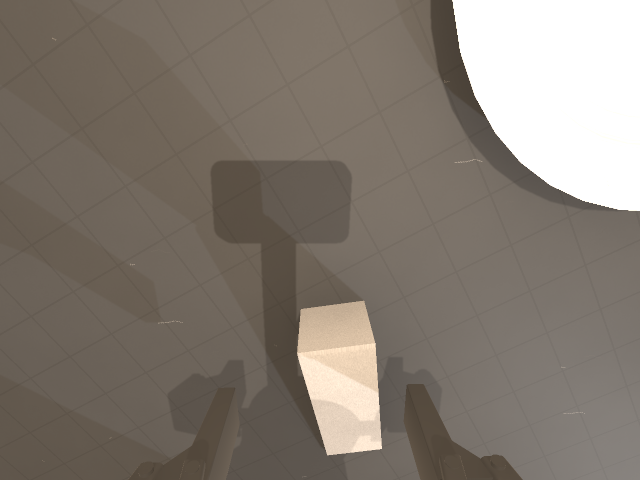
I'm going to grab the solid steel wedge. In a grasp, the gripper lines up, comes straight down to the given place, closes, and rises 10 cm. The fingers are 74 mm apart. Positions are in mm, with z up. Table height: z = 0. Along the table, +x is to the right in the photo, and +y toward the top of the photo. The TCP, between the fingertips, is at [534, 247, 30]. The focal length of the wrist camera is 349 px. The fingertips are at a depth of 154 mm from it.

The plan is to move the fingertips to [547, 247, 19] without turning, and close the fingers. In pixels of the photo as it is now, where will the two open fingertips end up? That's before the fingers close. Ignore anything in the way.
[268, 387] and [424, 384]

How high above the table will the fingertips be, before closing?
19 mm

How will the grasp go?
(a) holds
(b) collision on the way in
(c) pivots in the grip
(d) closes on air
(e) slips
a

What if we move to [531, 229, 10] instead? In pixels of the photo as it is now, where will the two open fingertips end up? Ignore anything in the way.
[241, 405] and [385, 402]
